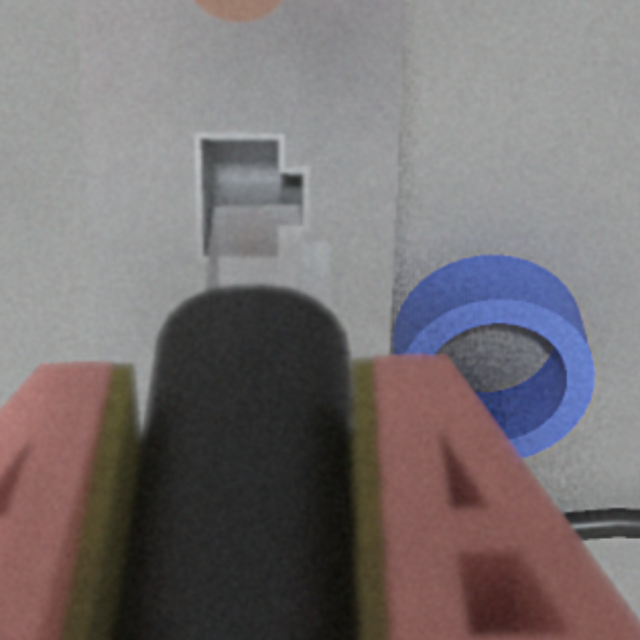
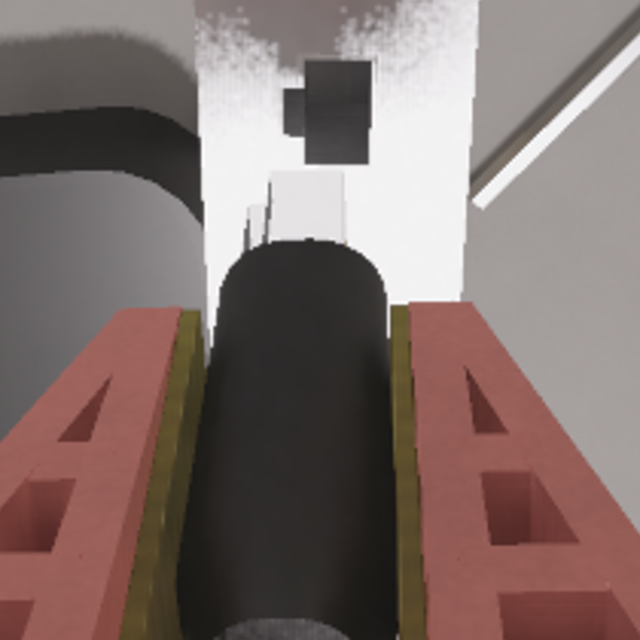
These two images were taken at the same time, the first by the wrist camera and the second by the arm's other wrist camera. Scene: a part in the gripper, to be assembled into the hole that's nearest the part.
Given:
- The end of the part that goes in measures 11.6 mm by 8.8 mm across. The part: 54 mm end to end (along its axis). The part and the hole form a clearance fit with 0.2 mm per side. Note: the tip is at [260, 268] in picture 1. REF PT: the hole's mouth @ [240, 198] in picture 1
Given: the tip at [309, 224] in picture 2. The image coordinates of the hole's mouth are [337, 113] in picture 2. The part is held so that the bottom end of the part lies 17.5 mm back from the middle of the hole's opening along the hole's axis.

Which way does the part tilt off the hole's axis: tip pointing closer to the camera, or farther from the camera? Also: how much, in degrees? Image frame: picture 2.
0 degrees

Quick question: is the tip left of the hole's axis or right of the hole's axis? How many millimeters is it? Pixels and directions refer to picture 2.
2 mm left

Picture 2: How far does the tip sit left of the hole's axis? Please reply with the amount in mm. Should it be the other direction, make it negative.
2

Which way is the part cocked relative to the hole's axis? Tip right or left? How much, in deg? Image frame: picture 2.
0 degrees

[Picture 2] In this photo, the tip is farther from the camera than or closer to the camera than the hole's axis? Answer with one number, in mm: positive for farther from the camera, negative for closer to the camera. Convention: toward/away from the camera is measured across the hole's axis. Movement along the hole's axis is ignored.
3

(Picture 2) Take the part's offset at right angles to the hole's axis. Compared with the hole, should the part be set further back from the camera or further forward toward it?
Further forward
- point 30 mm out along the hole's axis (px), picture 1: [224, 388]
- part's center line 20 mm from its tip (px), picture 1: [251, 414]
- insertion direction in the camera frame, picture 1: [0.01, -0.51, 0.86]
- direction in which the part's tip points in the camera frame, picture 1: [0.01, -0.51, 0.86]
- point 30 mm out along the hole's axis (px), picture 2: [332, 269]
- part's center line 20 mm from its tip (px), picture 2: [302, 350]
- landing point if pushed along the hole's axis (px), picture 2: [314, 139]
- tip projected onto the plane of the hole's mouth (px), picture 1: [265, 169]
